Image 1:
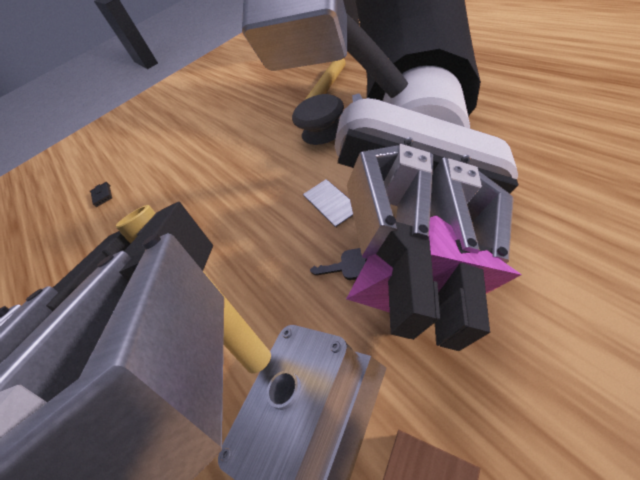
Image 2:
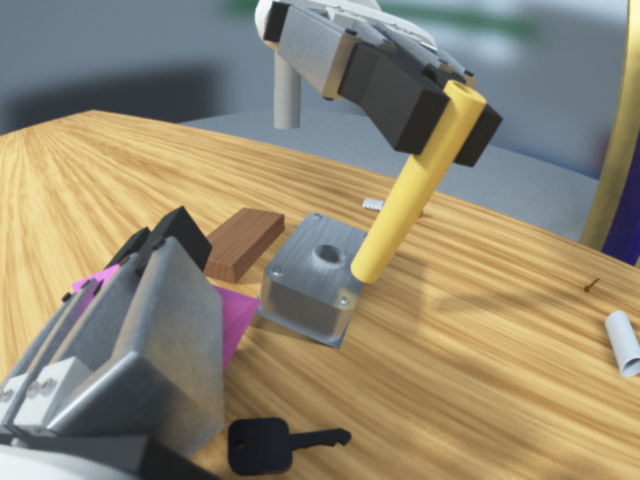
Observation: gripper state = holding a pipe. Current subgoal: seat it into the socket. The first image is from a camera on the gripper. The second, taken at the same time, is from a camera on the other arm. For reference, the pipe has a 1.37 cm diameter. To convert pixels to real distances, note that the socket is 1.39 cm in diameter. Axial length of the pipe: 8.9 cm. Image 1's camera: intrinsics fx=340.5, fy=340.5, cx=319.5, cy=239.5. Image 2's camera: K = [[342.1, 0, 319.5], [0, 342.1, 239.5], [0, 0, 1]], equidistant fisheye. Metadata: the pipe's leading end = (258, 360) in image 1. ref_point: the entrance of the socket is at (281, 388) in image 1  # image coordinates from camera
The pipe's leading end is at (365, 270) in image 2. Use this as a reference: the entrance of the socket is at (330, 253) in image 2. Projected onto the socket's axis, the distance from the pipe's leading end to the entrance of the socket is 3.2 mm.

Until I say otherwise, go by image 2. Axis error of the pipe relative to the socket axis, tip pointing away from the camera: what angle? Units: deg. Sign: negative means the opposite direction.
11
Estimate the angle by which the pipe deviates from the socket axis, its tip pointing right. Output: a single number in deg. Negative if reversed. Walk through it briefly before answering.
Tip at (365, 270)
50 mm back along its center line: (416, 184)
If it were straight, that would be at (407, 170)
The difference has a component of 11.1 px right
At about 2.68 px/mm, that's 11.1 / 2.68 = 4.1 mm
Its back end leans asin(4.1 / 50) = 5° that way, so its tip points left
Answer: -5
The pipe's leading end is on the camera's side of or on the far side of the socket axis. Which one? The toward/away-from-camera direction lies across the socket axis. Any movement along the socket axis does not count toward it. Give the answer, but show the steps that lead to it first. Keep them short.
Image 2: tip at (365, 270), socket at (330, 253)
Image 1: tip at (258, 360), socket at (281, 388)
Let g be the gap along the axis, d the offset away from image 2's camera, and s the offset to the right in image 2
s ≈ 17.8 mm
In image 2 it looks -2.0 mm out along the axis: 0.83 g + 0.55 d - 0.04 s = -2.0
In image 1 it looks -4.3 mm across the axis (down is positive): 0.99 d + 0.16 s = -4.3
Solving: g = 3.2 mm, d = -7.2 mm
Answer: camera's side
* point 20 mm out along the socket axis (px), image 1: (256, 371)
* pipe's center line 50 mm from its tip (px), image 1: (196, 289)
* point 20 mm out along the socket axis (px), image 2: (342, 218)
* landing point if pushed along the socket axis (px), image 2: (362, 275)
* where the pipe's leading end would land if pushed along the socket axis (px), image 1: (262, 363)
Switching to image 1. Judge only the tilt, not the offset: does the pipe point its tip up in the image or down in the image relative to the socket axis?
down
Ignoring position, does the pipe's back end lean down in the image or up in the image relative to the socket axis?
up
